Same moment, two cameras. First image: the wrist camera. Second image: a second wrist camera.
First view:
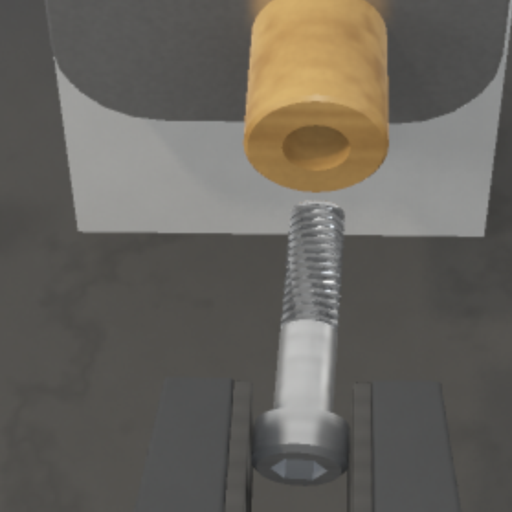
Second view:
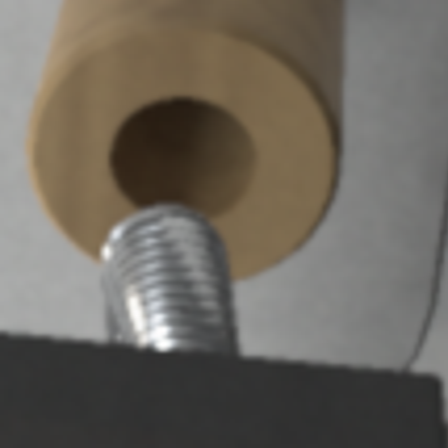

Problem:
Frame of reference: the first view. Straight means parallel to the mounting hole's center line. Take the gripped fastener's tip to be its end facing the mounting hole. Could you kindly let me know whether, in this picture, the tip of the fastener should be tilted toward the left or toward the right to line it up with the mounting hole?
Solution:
The tip should be tilted toward the left.
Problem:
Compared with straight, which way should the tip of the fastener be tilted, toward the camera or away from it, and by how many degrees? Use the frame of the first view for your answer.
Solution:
Away from the camera, 9°
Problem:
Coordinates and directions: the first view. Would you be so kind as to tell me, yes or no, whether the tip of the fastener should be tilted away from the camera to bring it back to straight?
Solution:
Yes
